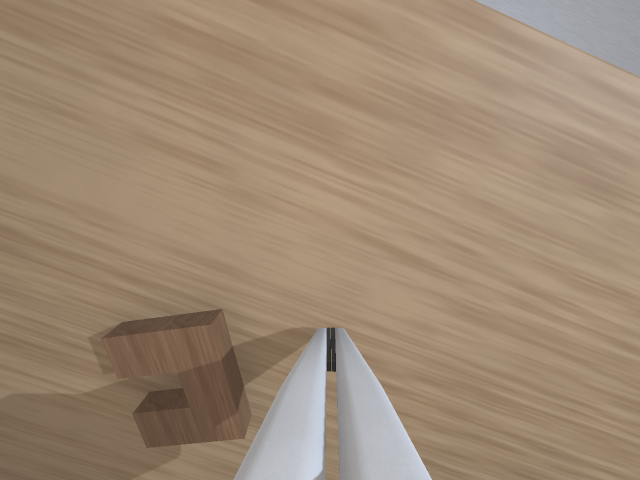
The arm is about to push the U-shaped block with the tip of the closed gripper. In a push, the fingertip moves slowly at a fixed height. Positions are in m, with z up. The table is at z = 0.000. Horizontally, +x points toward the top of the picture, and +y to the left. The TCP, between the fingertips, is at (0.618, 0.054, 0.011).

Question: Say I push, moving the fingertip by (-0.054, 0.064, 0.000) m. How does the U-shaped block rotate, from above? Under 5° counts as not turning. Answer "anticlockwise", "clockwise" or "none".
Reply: clockwise

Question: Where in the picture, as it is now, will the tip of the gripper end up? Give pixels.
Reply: (220, 410)
